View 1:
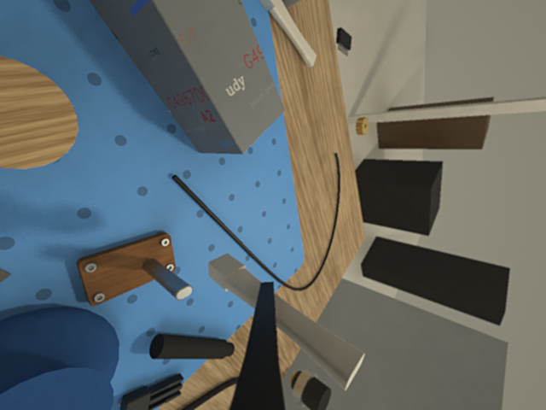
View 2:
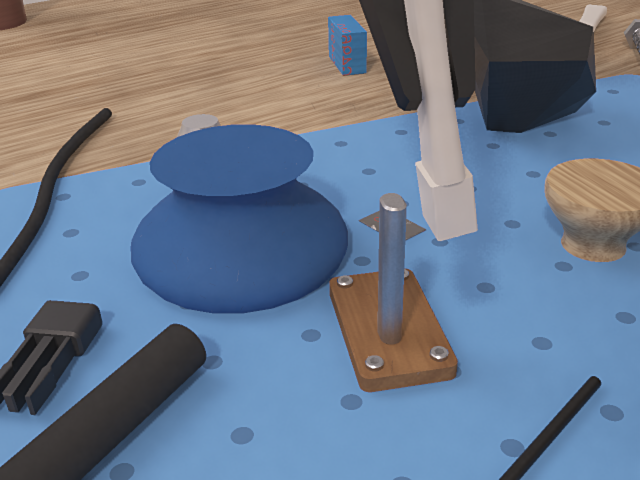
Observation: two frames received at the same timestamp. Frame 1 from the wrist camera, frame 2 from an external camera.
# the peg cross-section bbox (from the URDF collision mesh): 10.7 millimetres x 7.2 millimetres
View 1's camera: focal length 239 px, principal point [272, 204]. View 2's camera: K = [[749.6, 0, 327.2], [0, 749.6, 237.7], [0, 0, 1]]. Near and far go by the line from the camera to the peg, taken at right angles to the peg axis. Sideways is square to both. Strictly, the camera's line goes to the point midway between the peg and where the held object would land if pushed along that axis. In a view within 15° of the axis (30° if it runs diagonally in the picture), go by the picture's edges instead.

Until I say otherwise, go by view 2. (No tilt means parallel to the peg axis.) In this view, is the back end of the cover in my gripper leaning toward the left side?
Yes

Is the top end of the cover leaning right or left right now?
Left

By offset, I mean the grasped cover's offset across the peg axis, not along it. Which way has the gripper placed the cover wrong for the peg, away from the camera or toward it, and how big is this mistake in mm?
Toward the camera, 18.0 mm.

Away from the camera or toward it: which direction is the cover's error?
Toward the camera.

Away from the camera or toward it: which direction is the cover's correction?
Away from the camera.

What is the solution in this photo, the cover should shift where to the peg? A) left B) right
A

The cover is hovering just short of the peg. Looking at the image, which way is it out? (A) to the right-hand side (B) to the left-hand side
A

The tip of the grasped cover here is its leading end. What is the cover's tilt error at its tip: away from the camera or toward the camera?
The tip is off by 3.5° away from the camera.
